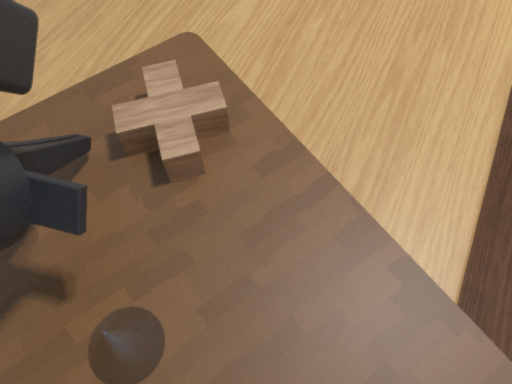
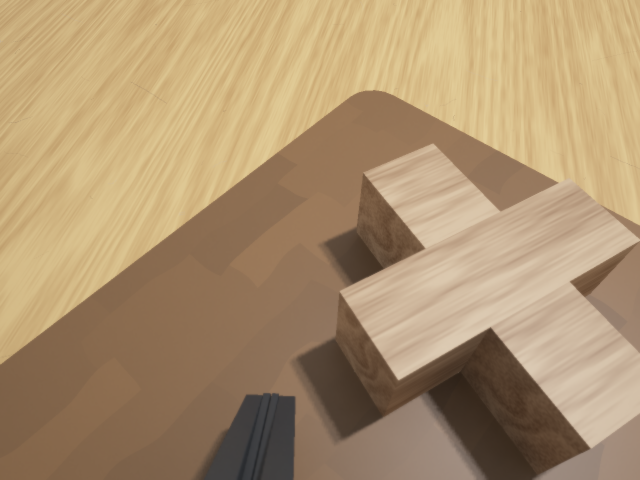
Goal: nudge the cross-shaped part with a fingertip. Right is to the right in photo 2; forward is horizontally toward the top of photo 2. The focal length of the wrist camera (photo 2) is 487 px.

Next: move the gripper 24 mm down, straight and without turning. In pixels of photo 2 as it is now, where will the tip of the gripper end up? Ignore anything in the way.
(277, 437)

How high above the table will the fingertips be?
-12 mm

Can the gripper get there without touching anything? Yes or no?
No
